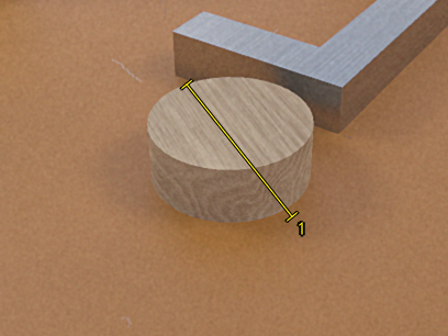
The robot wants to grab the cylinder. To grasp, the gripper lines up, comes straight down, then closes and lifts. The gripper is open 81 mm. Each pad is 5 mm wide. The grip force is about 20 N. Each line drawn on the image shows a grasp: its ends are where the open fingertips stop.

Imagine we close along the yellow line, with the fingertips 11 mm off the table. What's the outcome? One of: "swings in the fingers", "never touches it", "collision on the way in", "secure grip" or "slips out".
secure grip
